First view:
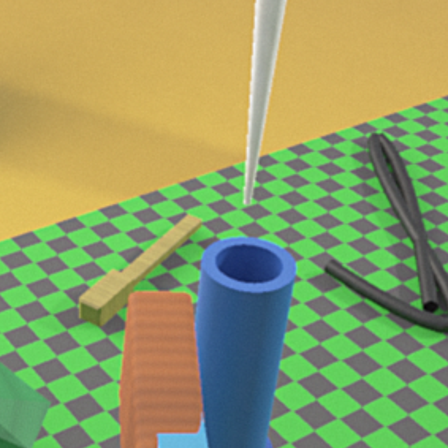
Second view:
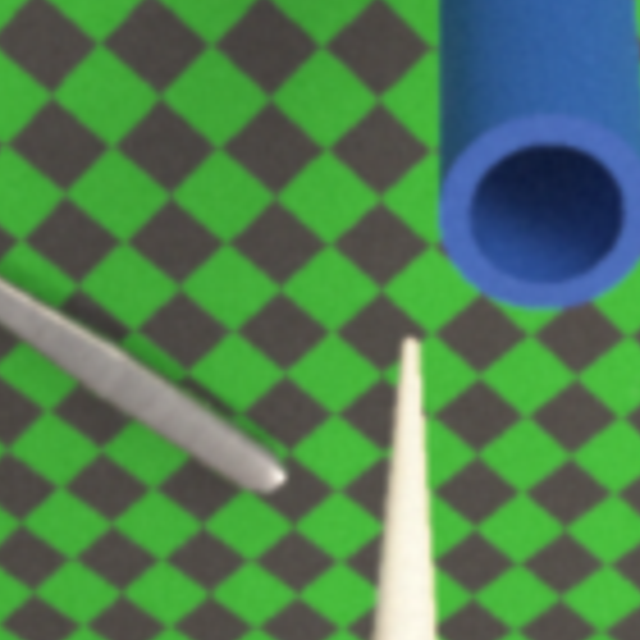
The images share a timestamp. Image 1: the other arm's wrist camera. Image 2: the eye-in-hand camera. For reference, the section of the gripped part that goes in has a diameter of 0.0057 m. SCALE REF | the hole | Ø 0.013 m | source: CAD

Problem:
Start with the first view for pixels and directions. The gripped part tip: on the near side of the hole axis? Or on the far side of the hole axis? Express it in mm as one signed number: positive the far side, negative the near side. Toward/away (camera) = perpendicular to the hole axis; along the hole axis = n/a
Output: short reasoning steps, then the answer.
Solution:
The first view: leading end at [247, 203], hole at [249, 263]
The second view: leading end at [410, 345], hole at [546, 215]
Let g be the gap along the axis, d the offset away from the first view's camera, and s the offset to the right in the first view
s ≈ -1.8 mm
In the first view it looks 10.2 mm out along the axis: 0.82 g + 0.57 d = 10.2
In the second view it looks -11.0 mm across the axis (right is positive): 1.0 d - 0.07 s = -11.0
Solving: g = 20.2 mm, d = -11.1 mm
So: -11.1
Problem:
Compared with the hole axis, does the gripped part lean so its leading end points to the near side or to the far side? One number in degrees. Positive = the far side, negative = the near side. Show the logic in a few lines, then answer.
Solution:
If it were straight, the gripped part would be seen about 58° from end-on
It's seen about 58° from end-on
Its rear end leans 58 - 58 = 0°
So: 0
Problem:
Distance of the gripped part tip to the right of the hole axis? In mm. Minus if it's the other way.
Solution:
-1.8
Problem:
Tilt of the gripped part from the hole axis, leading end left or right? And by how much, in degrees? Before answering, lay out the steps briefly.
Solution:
Leading end at [247, 203]
30 mm back along its center line: [266, 37]
If it were straight, that would be at [269, 37]
The difference has a component of 2.6 px left
At about 6.58 px/mm, that's 2.6 / 6.58 = 0.4 mm
Its rear end leans asin(0.4 / 30) = 1° that way, so its leading end points right
So: right, 1°
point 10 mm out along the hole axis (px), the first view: [255, 219]
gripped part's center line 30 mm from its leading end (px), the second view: [404, 608]
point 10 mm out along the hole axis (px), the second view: [550, 286]
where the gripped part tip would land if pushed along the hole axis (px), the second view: [412, 197]
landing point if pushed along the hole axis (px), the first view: [234, 296]
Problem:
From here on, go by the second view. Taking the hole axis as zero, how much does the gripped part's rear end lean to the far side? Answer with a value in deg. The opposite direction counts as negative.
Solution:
-1
